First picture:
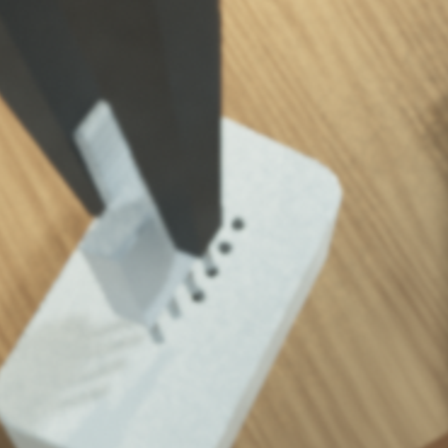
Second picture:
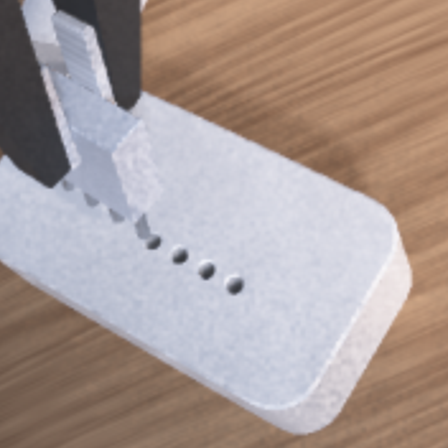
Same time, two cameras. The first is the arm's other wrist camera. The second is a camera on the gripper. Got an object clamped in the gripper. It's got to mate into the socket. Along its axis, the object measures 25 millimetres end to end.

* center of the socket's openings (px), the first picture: x=217, y=259
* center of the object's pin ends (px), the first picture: x=184, y=301
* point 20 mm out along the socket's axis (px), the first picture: x=219, y=193
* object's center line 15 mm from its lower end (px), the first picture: x=160, y=242
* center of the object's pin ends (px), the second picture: x=105, y=209
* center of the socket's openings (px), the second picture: x=192, y=262
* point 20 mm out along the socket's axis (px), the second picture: x=147, y=211
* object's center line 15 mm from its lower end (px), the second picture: x=83, y=148
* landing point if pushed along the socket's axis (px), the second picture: x=124, y=228
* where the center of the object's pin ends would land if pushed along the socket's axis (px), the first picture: x=185, y=322
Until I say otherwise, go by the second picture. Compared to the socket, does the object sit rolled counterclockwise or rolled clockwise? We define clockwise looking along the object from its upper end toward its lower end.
clockwise
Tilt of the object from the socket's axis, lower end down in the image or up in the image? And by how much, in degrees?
down, 11°
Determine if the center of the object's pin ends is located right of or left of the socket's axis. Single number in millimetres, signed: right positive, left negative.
-11.3
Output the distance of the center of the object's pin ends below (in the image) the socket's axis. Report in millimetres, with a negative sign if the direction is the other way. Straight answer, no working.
-6.3
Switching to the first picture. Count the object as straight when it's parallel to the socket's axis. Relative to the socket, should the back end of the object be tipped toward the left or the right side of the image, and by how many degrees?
Toward the right side, 12 degrees
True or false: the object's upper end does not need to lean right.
false
